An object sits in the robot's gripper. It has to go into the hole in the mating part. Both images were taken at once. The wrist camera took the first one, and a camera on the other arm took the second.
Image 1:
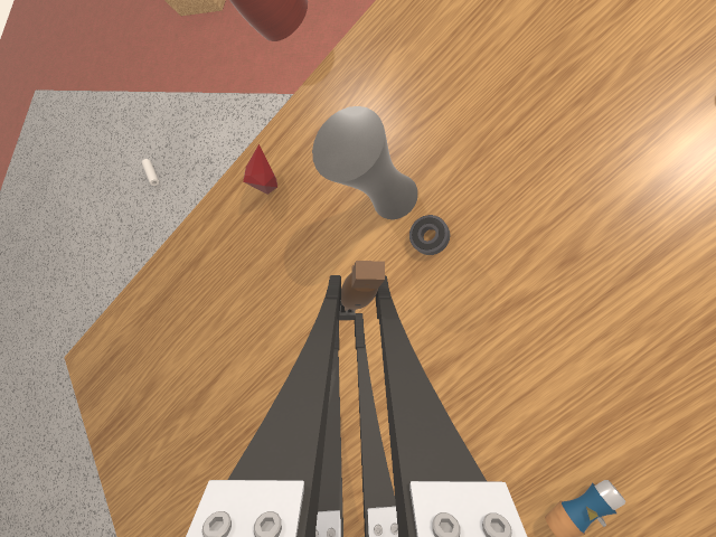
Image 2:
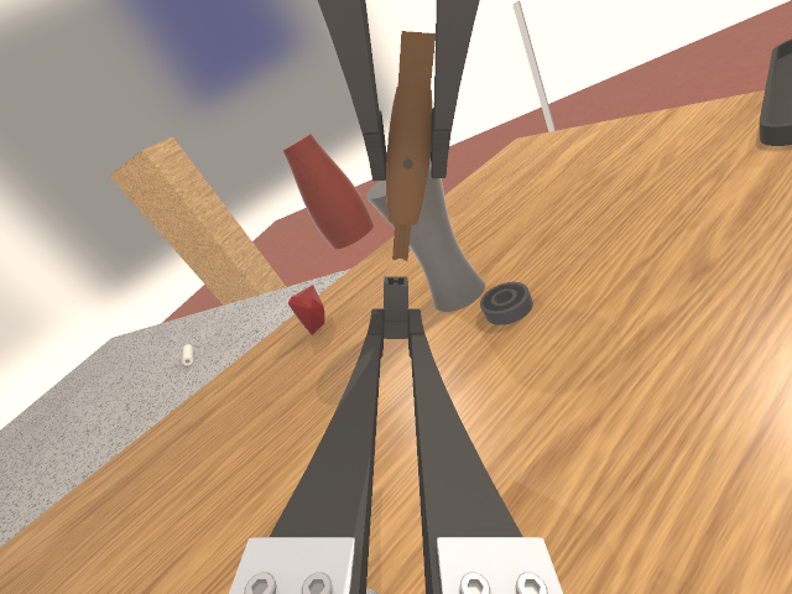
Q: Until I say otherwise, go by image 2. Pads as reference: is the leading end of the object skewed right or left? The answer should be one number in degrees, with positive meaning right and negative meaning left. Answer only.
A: -7

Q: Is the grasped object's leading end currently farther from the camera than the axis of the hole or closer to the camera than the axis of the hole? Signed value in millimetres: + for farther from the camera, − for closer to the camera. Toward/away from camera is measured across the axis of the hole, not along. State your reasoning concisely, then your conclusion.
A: Leading end at [400, 257], hole at [395, 281]
Gap along the axis ≈ 10.1 mm
Pushed straight in, it lands at [400, 282]
Its miss has a component of 0.9 px closer to the camera
Scale that way ≈ 1.09 px/mm
Offset = 0.9 / 1.09 = 0.8 mm
=> -0.8

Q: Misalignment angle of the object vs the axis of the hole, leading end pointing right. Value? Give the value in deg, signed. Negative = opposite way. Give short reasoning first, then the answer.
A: Leading end at [400, 257]
50 mm back along its center line: [412, 110]
If it were straight, that would be at [401, 110]
The difference has a component of 11.2 px right
At about 3.15 px/mm, that's 11.2 / 3.15 = 3.6 mm
Its back end leans asin(3.6 / 50) = 4° that way, so its leading end points left
=> -4

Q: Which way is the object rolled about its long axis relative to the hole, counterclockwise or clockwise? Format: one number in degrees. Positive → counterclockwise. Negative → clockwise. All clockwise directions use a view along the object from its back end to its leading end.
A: -2

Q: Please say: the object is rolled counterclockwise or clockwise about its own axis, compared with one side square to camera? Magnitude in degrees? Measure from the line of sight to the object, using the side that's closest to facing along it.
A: Unclear from this view: somewhere between 31° clockwise and 7° counterclockwise. A closer look or another angle would help.
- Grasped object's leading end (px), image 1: [350, 305]
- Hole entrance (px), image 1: [346, 306]
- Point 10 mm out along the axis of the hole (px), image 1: [347, 303]
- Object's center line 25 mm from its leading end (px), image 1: [355, 295]
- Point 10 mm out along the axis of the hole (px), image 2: [395, 257]
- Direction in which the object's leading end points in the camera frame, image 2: [-0.07, 0.89, 0.46]
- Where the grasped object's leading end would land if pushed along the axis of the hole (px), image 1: [349, 308]
